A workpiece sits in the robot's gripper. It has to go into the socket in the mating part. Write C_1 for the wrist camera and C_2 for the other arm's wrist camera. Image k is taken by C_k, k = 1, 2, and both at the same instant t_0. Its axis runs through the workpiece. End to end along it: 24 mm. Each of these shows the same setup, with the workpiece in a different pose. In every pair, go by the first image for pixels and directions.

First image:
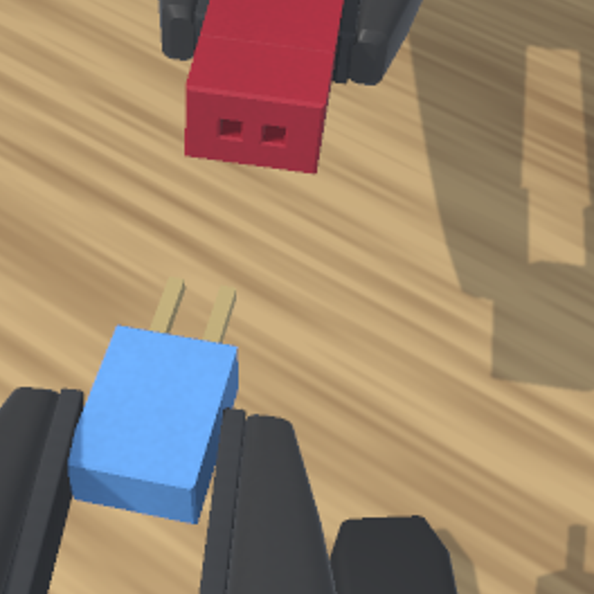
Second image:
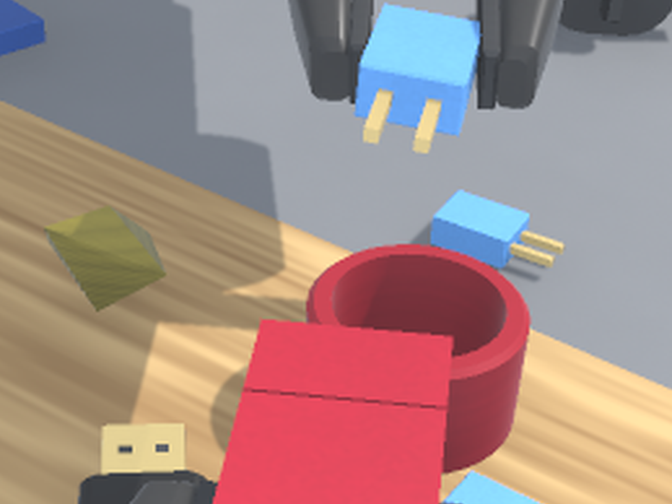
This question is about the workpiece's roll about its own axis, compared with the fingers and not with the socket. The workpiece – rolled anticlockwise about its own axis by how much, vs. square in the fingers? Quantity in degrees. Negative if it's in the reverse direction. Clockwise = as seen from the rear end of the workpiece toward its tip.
+5
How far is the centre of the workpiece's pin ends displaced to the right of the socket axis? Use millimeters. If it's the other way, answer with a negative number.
-1.4
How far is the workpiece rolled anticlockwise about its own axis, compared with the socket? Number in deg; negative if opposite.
+4
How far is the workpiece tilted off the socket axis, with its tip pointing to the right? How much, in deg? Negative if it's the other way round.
+5
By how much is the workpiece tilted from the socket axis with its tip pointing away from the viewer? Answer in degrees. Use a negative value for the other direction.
-1
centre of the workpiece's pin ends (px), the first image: [202, 287]
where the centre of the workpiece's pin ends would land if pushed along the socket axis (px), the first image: [248, 90]

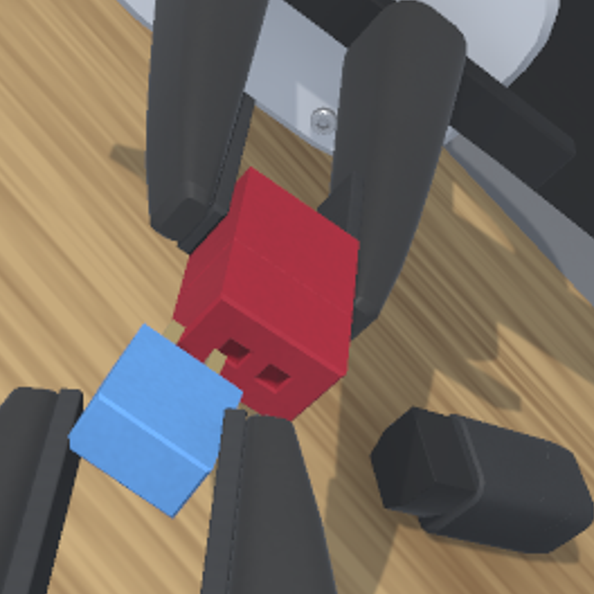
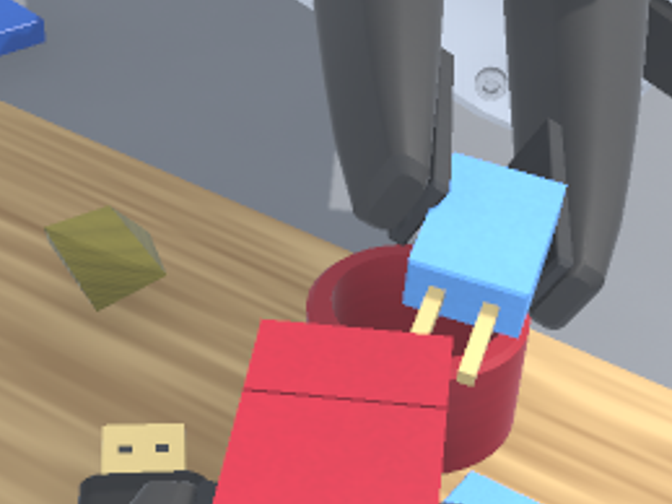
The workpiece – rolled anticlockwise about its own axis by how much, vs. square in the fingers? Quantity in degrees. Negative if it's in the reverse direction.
-28
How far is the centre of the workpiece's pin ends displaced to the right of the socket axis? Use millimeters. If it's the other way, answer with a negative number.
-6.2
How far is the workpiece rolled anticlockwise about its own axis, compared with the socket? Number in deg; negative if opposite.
+5
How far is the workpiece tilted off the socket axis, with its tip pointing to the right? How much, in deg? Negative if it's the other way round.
+6
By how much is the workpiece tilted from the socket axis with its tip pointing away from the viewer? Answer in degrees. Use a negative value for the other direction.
+16
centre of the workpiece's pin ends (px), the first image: [195, 343]
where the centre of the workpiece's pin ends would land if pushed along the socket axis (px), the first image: [198, 332]
